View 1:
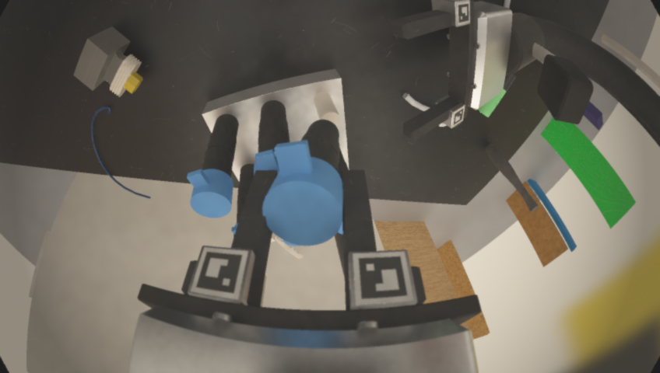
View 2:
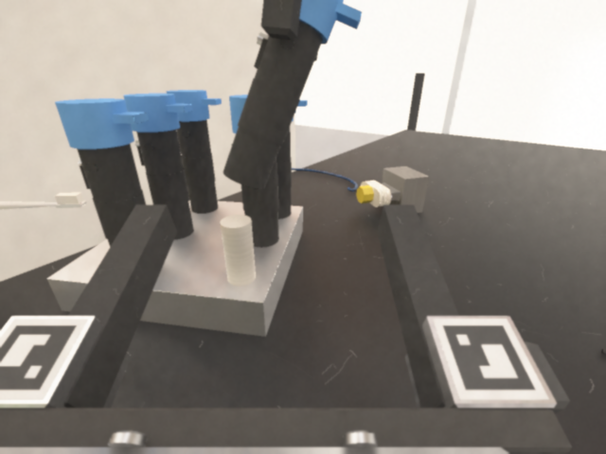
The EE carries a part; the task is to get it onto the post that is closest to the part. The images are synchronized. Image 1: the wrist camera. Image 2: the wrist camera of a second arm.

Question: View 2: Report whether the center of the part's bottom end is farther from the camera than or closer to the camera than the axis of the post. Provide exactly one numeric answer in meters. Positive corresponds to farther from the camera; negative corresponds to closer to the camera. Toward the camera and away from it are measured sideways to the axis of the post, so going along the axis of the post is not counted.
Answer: 0.007

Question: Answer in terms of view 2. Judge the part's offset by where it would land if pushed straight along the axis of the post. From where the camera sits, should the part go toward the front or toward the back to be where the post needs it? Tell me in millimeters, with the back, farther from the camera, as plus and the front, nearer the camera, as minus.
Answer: -7 mm

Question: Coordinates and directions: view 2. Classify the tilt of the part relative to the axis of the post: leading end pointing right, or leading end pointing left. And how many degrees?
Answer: 24 degrees left

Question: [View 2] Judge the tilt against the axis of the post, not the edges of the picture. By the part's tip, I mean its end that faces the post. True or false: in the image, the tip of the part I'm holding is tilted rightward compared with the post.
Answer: False
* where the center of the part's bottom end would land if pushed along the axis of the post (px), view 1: (318, 120)

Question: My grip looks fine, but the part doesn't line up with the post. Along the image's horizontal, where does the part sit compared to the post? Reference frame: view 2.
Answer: To the right of it.
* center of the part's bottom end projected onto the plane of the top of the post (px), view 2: (246, 214)
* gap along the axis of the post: 0.019 m
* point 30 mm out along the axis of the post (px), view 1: (339, 145)
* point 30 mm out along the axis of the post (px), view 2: (229, 163)
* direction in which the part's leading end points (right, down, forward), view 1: [0.05, -0.50, 0.87]
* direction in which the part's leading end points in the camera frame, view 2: [-0.39, 0.87, 0.29]
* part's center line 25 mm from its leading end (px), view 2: (261, 132)
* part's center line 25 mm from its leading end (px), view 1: (319, 147)

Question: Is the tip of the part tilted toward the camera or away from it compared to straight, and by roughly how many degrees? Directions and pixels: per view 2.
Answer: Toward the camera, 3°
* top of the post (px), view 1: (330, 120)
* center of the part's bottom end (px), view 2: (243, 180)
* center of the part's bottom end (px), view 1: (323, 134)
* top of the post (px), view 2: (235, 221)
